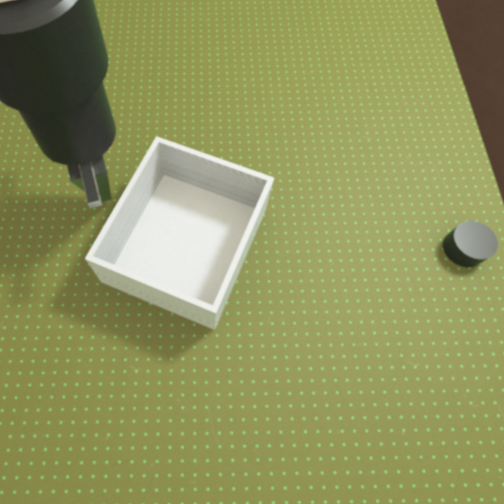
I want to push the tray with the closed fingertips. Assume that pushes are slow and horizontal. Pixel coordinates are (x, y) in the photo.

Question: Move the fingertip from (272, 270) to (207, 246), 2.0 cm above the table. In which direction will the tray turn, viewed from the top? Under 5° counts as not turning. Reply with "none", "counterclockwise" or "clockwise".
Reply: none
